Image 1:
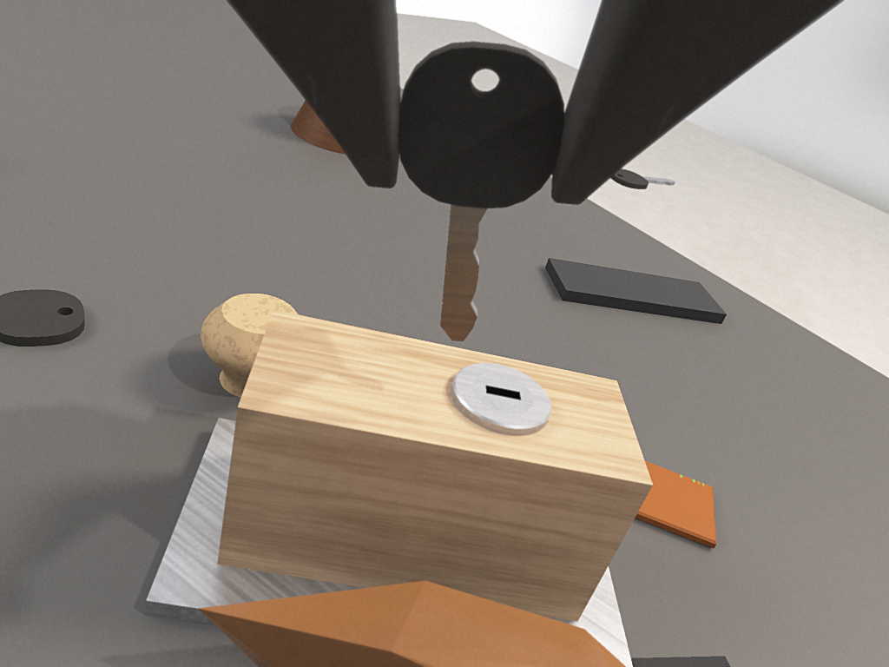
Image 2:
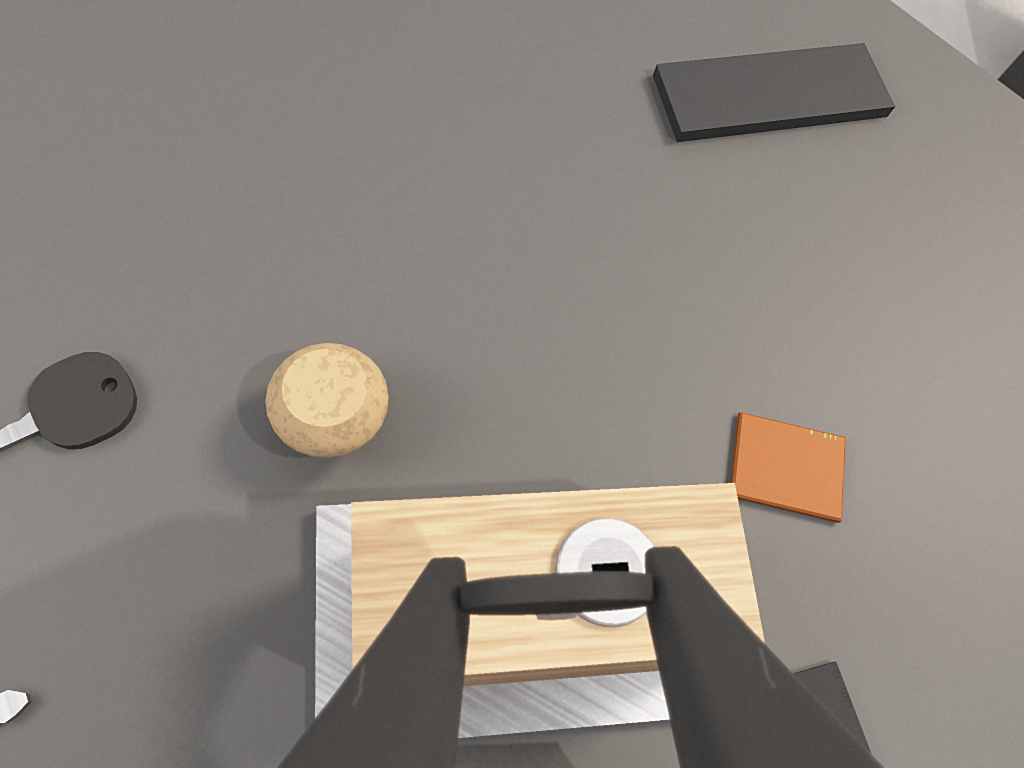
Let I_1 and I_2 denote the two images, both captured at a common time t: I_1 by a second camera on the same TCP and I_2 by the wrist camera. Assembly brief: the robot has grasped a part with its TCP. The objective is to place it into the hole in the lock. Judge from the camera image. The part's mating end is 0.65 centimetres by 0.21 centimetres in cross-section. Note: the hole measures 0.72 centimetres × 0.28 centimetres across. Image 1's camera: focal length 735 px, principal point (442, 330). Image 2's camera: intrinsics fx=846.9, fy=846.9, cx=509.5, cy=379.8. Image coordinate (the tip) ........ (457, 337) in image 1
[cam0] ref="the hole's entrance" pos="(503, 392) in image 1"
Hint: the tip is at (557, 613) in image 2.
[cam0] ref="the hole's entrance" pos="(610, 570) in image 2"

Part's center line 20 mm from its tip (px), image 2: (557, 605)
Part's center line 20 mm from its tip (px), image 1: (468, 237)
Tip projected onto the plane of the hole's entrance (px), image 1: (435, 408)
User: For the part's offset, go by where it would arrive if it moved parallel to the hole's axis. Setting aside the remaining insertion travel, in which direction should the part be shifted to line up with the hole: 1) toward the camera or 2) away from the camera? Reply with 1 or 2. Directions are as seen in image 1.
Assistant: 2
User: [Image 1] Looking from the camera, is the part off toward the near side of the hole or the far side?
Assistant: Near side
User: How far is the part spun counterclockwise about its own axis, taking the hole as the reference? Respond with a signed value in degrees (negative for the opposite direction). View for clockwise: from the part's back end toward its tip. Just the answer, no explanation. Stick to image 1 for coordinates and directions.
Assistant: -2
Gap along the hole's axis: 16.3 mm
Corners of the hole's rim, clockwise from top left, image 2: (591, 564), (628, 561), (630, 576), (592, 578)
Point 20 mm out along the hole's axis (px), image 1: (534, 309)
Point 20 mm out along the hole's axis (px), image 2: (636, 548)
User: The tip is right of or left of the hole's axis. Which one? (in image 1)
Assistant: Left
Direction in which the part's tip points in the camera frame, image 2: [0.06, 0.32, 0.95]
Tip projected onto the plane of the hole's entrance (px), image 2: (543, 625)
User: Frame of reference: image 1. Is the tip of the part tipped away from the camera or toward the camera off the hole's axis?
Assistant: Away
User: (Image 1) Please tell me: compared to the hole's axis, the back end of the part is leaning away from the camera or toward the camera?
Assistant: Toward
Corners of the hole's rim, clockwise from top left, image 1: (485, 385), (519, 392), (521, 400), (486, 393)
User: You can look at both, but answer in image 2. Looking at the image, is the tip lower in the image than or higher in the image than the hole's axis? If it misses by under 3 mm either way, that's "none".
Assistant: Lower
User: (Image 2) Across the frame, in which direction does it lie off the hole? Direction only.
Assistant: left
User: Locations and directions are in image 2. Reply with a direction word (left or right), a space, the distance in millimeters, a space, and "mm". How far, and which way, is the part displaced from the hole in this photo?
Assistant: left 13.1 mm
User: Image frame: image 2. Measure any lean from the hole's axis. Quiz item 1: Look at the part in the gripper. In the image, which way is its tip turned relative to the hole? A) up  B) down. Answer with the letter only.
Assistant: A
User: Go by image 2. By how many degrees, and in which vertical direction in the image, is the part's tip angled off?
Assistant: 4° up
